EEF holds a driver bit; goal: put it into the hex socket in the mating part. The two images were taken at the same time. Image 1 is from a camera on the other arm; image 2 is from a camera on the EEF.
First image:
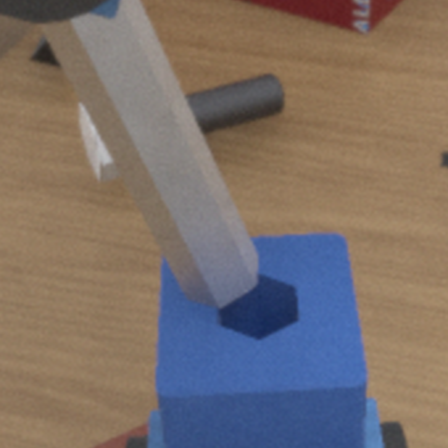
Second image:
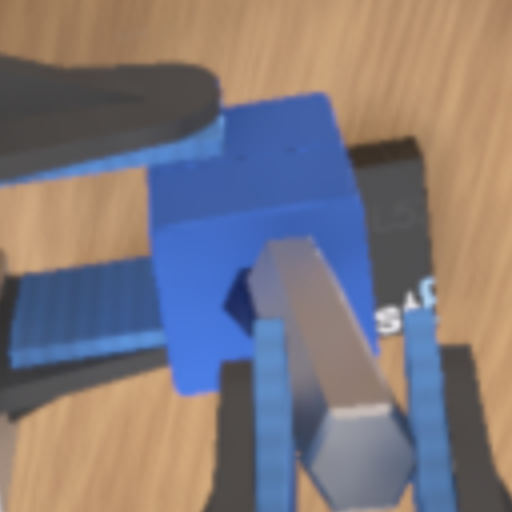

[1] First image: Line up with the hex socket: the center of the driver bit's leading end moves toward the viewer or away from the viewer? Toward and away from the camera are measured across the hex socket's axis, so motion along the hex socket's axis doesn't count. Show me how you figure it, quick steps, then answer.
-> The first image: leading end at (225, 281), hex socket at (257, 305)
The second image: leading end at (289, 274), hex socket at (267, 299)
Let g be the gap along the axis, d the offset away from the first image's camera, and s the offset to the right in the first image
s ≈ -3.1 mm
In the first image it looks 2.5 mm out along the axis: 0.69 g + 0.72 d + 0.02 s = 2.5
In the second image it looks 2.6 mm across the axis (right is positive): 1.0 d = 2.6
Solving: g = 1.0 mm, d = 2.6 mm
Answer: toward

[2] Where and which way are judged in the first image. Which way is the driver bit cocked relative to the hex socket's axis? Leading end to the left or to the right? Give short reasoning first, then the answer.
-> Leading end at (225, 281)
30 mm back along its center line: (102, 35)
If it were straight, that would be at (204, 23)
The difference has a component of 104.4 px to the left
At about 12.04 px/mm, that's 104.4 / 12.04 = 8.7 mm
Its back end leans asin(8.7 / 30) = 17° that way, so its leading end points to the right
Answer: right

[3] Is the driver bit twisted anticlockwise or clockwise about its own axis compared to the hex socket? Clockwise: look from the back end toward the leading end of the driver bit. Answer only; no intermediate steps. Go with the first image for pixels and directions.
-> clockwise

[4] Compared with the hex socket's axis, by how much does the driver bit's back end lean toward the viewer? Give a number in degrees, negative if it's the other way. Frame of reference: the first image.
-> -3

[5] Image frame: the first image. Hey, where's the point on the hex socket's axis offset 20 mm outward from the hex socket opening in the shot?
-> (249, 146)

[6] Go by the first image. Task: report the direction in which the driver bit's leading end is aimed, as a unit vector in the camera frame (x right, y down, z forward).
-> [0.33, 0.75, 0.57]

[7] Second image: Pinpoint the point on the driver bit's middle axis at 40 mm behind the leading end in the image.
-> (347, 419)

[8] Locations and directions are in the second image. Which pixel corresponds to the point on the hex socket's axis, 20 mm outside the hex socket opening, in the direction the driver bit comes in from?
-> (288, 427)

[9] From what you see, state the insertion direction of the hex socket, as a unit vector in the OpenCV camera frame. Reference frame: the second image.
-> [-0.14, -0.32, 0.94]

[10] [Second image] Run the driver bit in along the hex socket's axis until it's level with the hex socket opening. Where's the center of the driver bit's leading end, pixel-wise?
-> (288, 268)

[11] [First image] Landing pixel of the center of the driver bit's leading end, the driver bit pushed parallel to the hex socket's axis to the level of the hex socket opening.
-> (225, 289)
